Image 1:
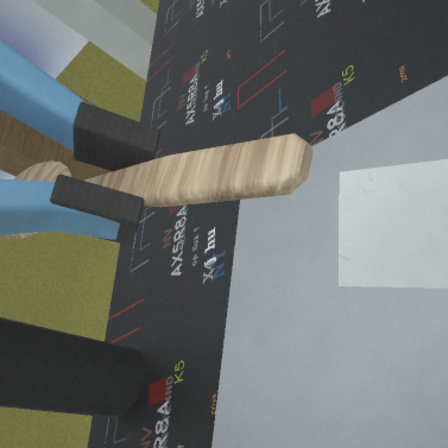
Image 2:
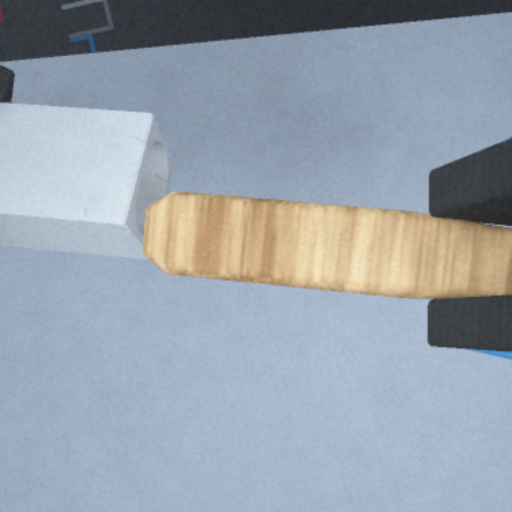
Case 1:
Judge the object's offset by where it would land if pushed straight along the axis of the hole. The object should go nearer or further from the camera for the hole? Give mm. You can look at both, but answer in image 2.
Further, 15.9 mm.

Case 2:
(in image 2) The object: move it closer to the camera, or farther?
Farther

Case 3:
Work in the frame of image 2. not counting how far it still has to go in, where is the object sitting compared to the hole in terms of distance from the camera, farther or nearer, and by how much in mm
nearer, 15.9 mm

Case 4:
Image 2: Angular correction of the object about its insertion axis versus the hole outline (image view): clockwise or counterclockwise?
clockwise

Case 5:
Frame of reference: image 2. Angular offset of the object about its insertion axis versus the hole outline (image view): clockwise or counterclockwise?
counterclockwise

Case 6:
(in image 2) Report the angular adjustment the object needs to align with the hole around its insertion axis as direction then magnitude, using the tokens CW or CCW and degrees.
CW 18

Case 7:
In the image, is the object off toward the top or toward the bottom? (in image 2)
Bottom

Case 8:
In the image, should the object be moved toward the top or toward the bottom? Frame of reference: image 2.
Top
